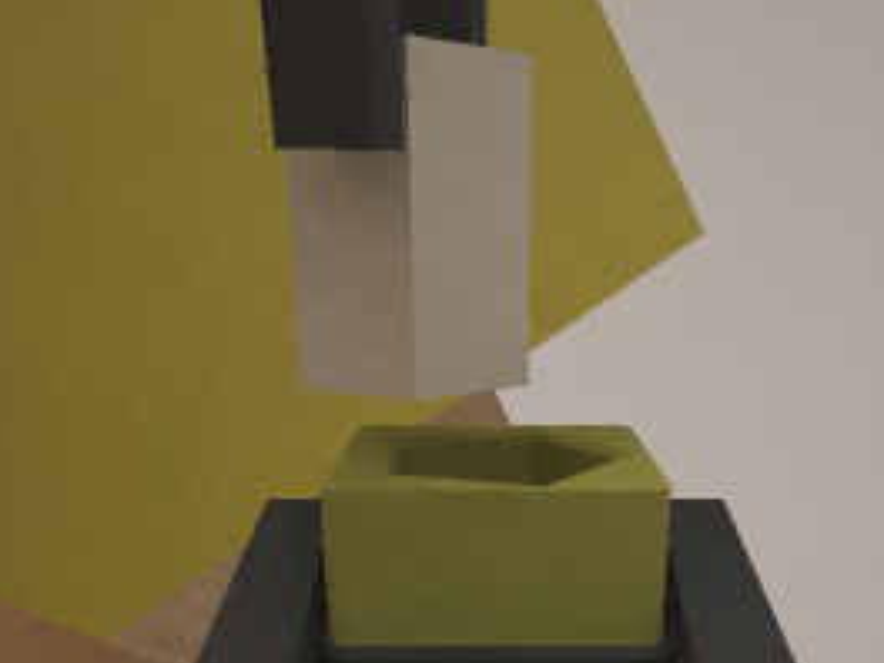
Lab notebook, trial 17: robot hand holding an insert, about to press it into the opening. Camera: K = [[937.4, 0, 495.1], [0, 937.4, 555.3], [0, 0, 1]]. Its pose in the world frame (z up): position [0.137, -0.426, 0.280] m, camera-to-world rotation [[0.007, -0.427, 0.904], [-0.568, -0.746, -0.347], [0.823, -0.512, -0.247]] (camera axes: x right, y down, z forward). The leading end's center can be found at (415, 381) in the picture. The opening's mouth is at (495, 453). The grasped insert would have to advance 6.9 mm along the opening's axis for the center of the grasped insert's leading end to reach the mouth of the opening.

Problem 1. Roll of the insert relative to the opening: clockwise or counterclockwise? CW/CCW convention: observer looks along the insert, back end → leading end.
Clockwise
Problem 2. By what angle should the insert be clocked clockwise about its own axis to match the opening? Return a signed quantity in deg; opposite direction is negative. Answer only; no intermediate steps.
-13
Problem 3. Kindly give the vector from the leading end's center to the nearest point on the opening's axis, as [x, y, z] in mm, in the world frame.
[-7.5, -4.7, 8.3]
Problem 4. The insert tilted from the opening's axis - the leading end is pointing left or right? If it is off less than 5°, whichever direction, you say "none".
none
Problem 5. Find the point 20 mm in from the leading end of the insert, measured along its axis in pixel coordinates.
(410, 200)
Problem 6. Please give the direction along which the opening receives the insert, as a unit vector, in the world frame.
[-0.11, -0.82, -0.56]
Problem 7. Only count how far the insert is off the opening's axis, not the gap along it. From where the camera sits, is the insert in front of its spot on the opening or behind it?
behind
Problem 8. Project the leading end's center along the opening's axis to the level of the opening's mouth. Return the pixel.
(417, 439)
